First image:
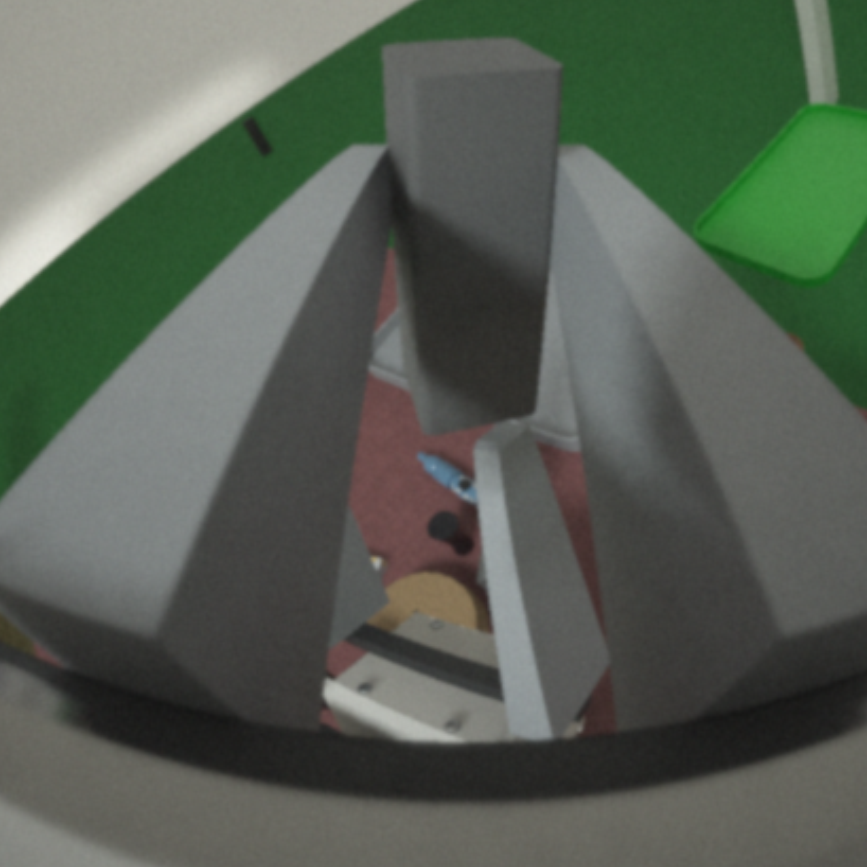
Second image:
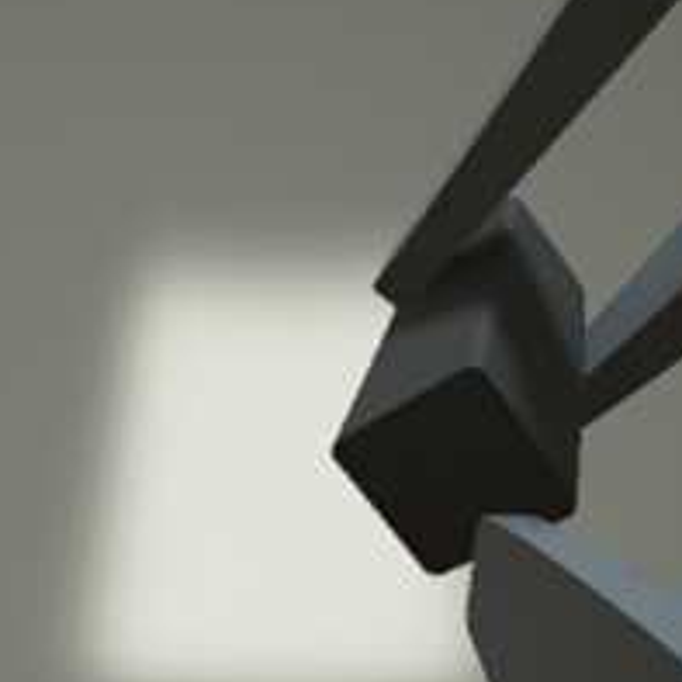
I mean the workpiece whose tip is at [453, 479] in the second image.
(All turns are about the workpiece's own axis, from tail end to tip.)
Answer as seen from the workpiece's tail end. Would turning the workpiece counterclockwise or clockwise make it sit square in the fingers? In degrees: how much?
Clockwise, 15.7°
